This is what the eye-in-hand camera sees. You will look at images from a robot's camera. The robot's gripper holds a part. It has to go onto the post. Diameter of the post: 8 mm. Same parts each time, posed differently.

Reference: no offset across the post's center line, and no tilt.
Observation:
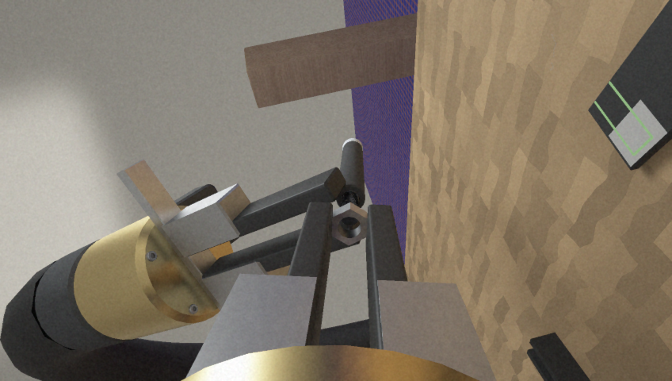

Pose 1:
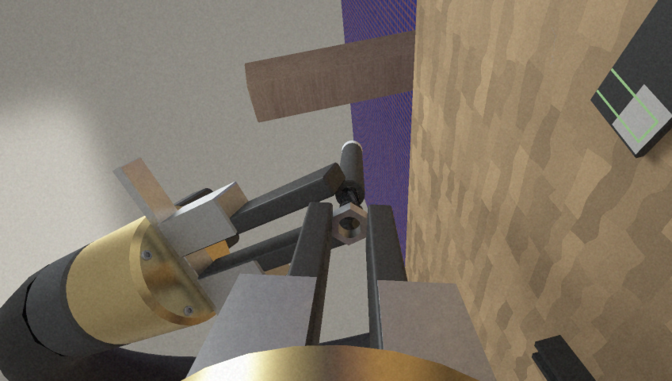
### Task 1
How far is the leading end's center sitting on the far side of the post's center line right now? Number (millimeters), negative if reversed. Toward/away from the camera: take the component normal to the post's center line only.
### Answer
+3.4
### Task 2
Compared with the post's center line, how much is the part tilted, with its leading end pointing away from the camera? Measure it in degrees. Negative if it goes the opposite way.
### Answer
-2
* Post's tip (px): (349, 211)
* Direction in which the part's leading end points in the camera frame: [0.03, -0.35, 0.93]

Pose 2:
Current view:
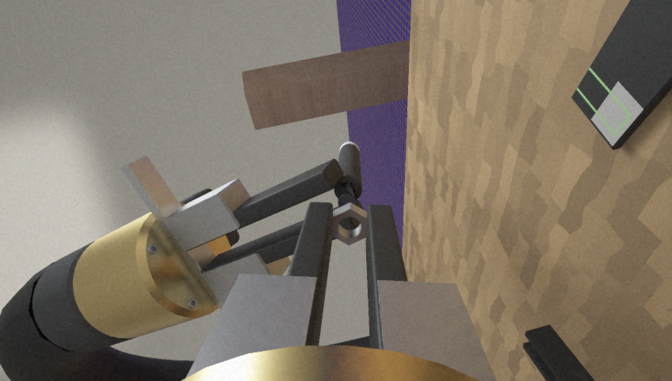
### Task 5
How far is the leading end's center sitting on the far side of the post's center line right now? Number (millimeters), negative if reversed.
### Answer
+3.6
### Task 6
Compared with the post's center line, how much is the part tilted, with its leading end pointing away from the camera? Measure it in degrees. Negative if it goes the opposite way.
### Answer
-4
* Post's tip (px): (347, 203)
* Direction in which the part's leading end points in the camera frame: [0.03, -0.35, 0.93]

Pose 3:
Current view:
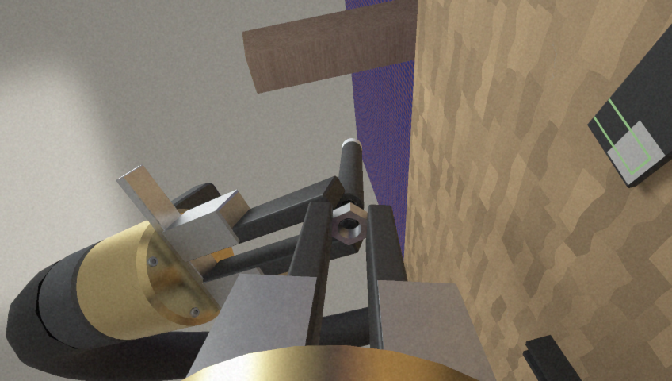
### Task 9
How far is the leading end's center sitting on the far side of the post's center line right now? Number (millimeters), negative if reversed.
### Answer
-4.9
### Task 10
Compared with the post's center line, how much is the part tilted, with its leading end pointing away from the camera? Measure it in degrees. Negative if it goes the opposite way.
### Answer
-3
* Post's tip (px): (348, 228)
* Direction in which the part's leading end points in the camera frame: [0.04, -0.43, 0.90]

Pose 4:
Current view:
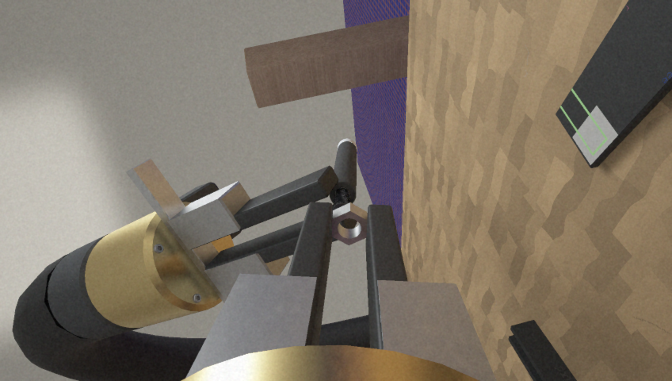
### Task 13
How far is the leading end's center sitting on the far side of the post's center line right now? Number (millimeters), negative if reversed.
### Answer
-4.1
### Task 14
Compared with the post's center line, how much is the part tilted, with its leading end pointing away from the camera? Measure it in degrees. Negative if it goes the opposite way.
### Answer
-6
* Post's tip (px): (341, 211)
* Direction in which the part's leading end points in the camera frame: [0.03, -0.45, 0.89]

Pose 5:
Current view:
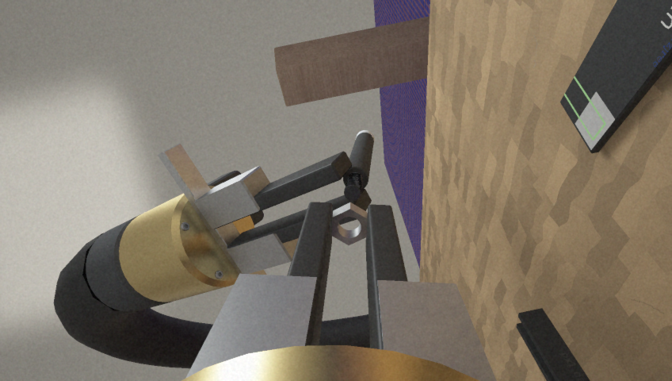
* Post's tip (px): (352, 193)
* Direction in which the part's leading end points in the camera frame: [0.03, -0.35, 0.93]

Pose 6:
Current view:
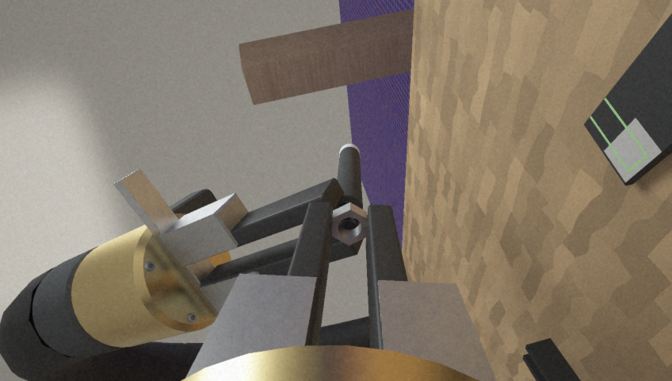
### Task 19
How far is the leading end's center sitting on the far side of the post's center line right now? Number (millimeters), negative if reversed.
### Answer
-5.0
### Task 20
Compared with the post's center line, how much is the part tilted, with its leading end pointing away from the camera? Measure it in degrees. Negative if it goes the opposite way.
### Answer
-2
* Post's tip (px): (348, 229)
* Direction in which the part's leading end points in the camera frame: [0.00, -0.39, 0.92]

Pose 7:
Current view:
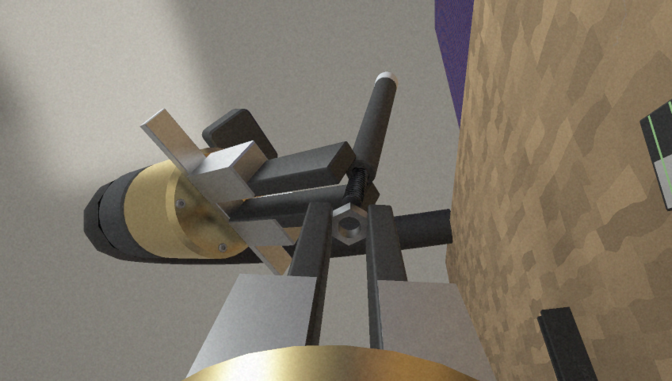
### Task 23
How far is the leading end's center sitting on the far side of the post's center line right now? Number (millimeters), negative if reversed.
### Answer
+5.6
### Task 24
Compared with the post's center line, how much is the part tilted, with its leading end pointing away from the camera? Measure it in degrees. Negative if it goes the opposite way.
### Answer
+21
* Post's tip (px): (351, 204)
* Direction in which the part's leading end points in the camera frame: [0.03, -0.35, 0.93]
